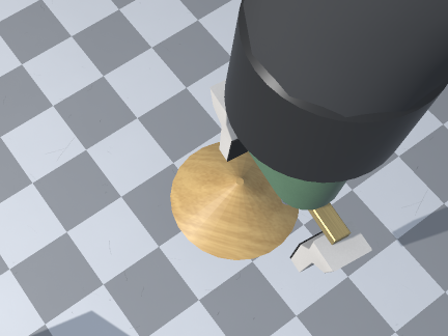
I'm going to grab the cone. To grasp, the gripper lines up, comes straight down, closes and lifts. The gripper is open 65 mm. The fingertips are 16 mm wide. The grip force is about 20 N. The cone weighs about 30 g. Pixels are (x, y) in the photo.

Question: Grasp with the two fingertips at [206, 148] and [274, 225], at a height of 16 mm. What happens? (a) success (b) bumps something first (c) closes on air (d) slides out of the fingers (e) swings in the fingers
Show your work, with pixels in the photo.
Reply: Way in: clear.
The fingers overlap it by 11 mm from their tips.
They meet a corner or a slope.
That's too steep for friction to hold.
Answer: d
